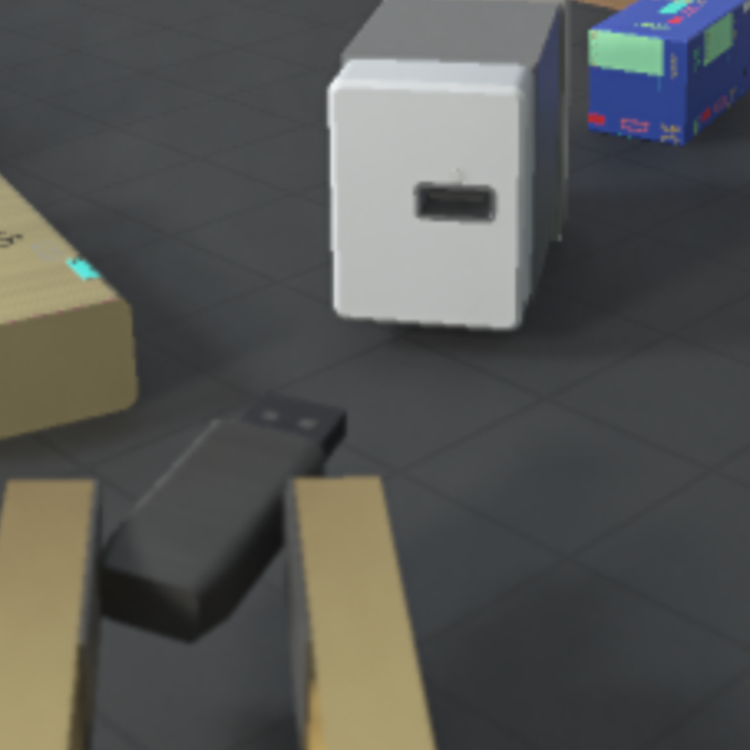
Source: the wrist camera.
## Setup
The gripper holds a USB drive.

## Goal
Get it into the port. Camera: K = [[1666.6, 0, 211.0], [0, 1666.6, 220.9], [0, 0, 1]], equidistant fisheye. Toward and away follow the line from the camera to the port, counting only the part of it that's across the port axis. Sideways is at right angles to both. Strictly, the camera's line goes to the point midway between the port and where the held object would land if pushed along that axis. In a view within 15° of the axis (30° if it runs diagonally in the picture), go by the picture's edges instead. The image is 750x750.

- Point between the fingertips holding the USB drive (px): (194, 532)
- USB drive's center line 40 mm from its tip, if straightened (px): (223, 574)
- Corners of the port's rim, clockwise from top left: (419, 187), (490, 191), (490, 218), (420, 214)

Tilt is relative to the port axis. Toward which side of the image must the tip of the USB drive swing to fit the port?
Left

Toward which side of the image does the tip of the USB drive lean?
Right
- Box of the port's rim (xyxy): [419, 187, 490, 218]
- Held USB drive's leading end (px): (305, 413)
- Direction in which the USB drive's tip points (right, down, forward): [0.44, -0.39, 0.81]
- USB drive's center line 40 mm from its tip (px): (169, 576)
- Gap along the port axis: 77 mm
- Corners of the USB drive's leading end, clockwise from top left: (265, 390), (347, 408), (346, 437), (265, 418)

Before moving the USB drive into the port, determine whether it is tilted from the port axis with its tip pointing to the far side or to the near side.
Near side

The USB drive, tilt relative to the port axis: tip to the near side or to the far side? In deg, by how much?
Near side, 6°

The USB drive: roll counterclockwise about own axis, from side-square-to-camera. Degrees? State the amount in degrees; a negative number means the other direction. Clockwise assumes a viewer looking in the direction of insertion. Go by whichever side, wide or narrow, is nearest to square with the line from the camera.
33

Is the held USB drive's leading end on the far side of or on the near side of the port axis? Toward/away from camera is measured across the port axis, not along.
Far side

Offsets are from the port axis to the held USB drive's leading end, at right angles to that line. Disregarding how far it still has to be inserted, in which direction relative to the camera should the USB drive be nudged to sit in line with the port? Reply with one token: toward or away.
toward
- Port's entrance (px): (455, 202)
